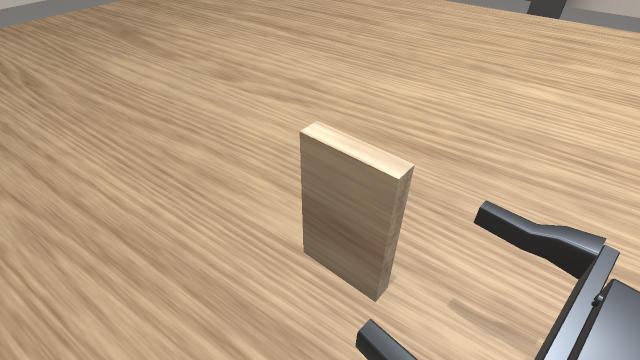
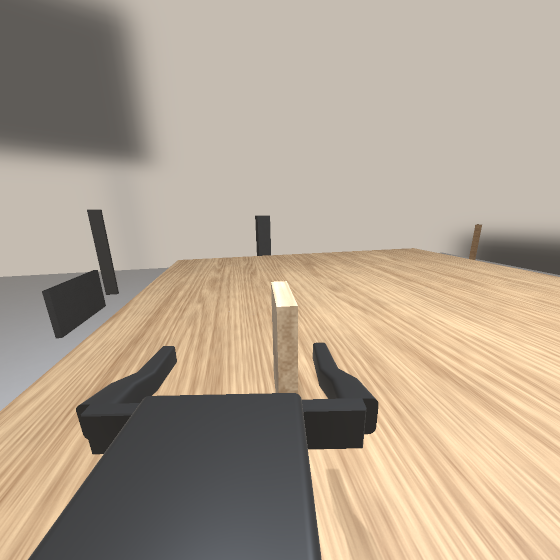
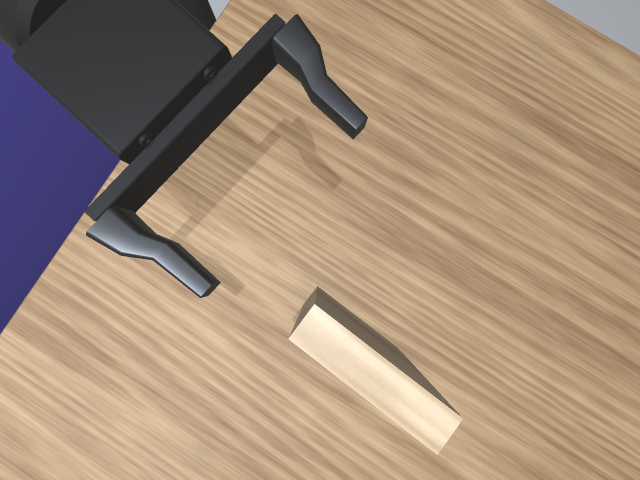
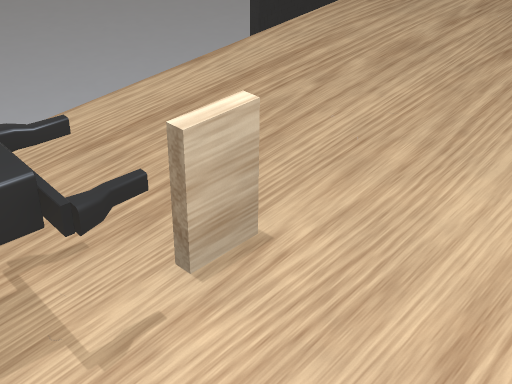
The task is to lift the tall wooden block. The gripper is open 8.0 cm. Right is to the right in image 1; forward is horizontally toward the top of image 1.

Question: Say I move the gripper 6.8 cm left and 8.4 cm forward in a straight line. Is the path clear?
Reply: No.
